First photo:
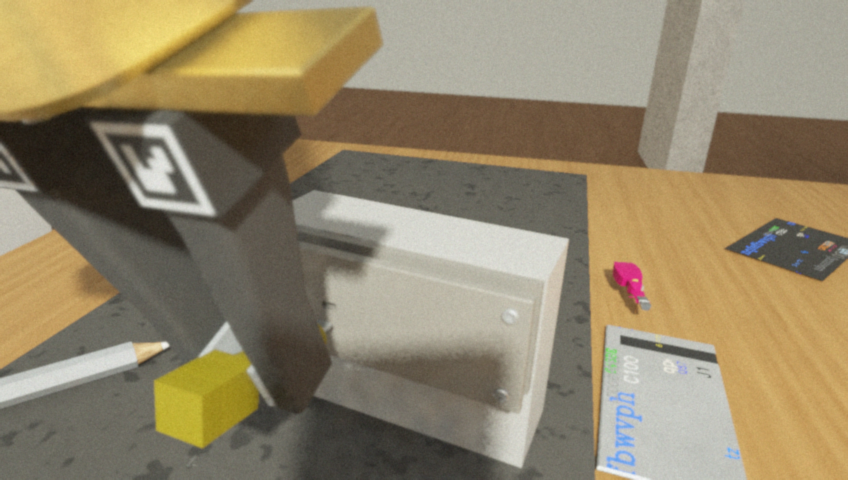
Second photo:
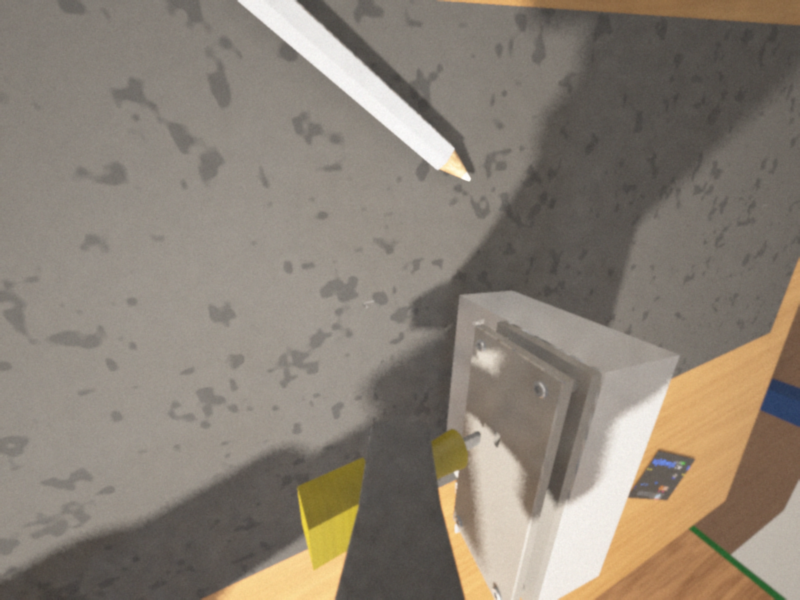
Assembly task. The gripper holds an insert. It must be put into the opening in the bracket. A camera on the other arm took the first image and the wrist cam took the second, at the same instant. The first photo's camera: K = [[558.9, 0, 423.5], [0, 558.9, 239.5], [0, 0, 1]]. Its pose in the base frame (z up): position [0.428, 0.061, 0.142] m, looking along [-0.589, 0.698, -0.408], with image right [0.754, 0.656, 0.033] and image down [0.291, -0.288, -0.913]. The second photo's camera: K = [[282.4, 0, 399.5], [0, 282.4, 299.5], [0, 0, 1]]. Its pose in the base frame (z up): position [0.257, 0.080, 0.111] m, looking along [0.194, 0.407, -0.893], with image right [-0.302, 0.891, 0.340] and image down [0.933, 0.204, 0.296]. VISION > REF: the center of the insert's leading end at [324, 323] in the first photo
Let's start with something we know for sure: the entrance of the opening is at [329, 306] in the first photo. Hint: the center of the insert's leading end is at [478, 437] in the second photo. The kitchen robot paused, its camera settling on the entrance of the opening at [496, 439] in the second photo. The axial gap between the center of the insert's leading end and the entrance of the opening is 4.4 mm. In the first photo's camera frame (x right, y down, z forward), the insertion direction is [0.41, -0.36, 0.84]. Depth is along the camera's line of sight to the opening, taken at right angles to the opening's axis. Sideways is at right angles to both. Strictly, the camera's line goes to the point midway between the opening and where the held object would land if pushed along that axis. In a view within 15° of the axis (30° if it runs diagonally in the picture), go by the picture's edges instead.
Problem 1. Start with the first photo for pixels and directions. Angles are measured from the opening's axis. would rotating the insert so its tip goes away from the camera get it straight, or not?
no
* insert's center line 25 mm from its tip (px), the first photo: [274, 355]
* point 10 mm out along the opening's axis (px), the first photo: [310, 321]
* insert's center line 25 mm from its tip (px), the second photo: [417, 468]
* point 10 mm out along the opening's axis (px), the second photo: [471, 447]
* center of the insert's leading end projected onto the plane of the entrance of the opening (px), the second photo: [489, 434]
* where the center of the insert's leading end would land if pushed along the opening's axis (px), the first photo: [332, 316]
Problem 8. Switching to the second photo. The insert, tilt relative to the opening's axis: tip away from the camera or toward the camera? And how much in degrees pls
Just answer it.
5.9° away
